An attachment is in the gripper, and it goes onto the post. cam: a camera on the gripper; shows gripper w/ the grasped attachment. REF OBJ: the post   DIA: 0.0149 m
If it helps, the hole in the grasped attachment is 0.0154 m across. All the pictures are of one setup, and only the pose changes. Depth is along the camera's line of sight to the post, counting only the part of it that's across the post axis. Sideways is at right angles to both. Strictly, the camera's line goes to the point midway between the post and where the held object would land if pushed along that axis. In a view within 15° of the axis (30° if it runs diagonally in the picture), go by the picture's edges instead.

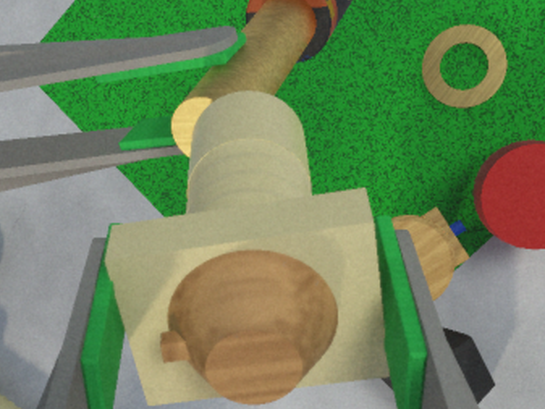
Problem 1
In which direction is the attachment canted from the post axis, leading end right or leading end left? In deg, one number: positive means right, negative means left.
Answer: -14
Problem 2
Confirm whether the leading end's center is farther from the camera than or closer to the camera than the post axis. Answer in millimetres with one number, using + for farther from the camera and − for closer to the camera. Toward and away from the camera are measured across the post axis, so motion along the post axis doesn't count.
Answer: -6
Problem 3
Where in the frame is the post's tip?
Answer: x=206, y=131

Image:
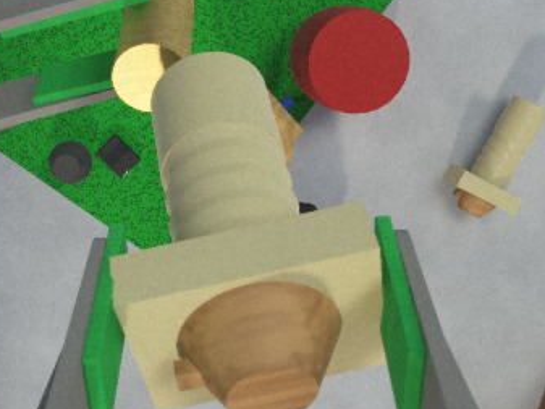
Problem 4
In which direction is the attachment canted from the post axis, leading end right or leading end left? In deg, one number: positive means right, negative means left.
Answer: -9
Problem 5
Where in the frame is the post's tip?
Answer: x=151, y=79

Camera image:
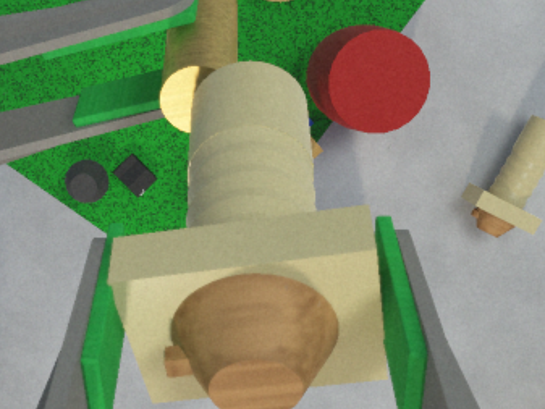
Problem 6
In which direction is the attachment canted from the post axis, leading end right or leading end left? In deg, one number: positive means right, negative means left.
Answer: 0
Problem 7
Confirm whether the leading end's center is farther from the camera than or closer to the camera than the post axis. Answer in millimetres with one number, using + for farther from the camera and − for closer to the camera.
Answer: 1
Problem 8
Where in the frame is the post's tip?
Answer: x=199, y=100

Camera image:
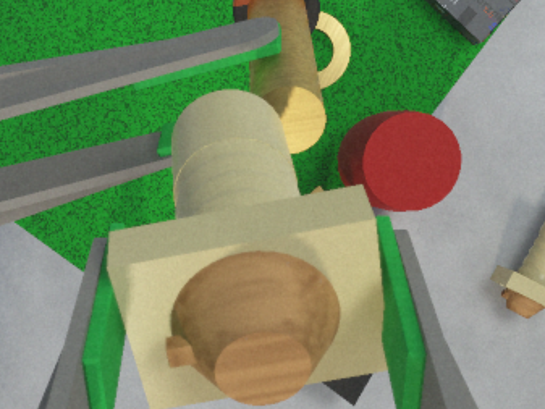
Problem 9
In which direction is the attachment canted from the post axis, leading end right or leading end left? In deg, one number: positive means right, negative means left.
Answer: -4
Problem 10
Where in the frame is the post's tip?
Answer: x=288, y=121
